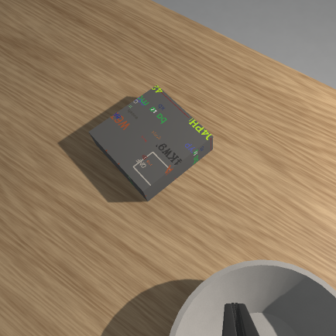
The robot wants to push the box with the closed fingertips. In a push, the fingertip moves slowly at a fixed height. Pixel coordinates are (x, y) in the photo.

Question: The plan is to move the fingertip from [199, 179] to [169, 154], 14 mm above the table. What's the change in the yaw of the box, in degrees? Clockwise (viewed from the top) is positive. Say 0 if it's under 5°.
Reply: 0
